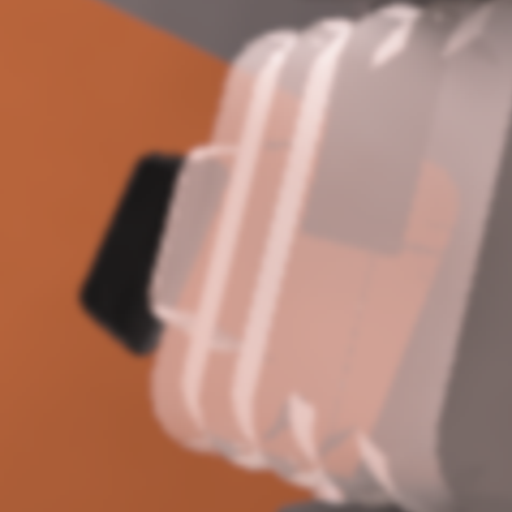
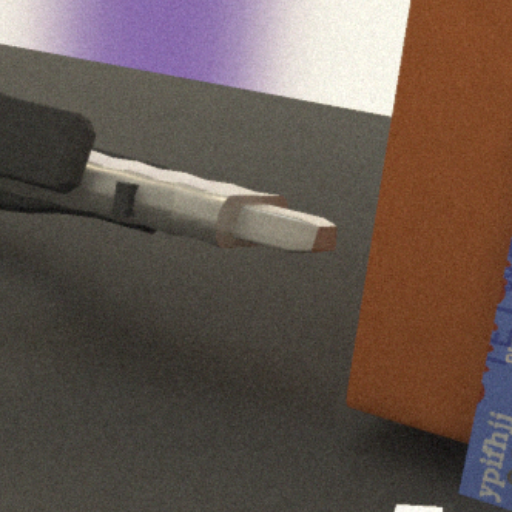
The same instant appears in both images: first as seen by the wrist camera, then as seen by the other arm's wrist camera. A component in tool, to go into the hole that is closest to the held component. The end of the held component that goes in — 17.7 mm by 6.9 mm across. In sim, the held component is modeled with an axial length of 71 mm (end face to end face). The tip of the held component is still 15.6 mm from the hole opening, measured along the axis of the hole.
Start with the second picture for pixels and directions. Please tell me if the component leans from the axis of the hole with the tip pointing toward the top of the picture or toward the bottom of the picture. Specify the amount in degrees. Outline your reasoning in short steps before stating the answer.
Tip at [325, 239]
50 mm back along its center line: [117, 186]
If it were straight, that would be at [117, 186]
The difference has a component of 0.0 px toward the bottom of the picture
At about 4.6 px/mm, that's 0.0 / 4.6 = 0.0 mm
Its rear end leans asin(0.0 / 50) = 0° that way
So: 0°
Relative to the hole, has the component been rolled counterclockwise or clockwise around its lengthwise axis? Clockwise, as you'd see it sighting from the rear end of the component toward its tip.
Counterclockwise
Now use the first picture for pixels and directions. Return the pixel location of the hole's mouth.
[150, 245]
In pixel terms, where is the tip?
[196, 238]
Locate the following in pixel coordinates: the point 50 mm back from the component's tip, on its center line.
[417, 247]
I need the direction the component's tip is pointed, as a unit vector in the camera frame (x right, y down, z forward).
[-0.46, 0.00, 0.89]
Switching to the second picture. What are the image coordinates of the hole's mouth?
[398, 259]
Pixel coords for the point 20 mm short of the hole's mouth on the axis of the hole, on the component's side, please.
[307, 236]
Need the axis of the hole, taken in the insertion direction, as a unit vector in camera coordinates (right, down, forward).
[0.91, 0.25, -0.32]
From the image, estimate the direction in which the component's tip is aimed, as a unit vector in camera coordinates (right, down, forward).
[0.91, 0.25, -0.32]
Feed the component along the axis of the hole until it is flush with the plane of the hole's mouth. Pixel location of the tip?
[397, 256]
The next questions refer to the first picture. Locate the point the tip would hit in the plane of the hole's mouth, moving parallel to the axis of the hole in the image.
[147, 237]
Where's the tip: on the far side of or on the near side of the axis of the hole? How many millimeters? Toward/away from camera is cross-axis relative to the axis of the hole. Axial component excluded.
Near side, 0.3 mm
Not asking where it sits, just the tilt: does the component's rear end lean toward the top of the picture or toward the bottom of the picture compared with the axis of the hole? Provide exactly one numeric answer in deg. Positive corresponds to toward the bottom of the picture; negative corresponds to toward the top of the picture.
0
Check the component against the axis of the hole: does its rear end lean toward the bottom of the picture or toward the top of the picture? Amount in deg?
0°
